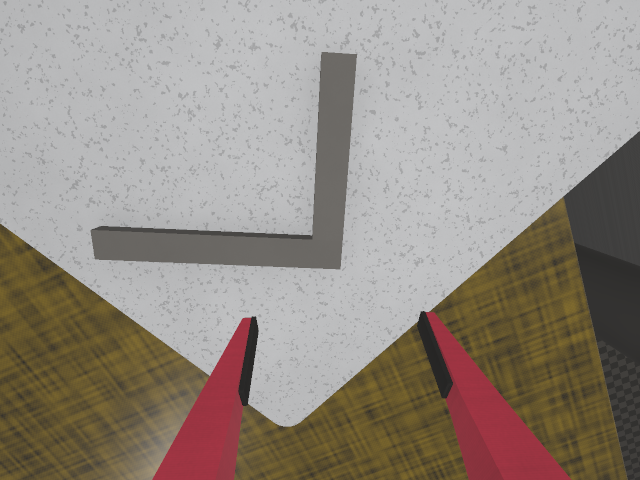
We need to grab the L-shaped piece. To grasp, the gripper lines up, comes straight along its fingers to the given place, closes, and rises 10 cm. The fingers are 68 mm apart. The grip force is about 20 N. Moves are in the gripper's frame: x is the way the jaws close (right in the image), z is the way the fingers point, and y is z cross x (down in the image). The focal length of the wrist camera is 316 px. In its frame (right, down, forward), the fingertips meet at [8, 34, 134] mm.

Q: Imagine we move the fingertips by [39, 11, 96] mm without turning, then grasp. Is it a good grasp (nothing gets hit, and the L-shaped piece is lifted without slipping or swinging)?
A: No
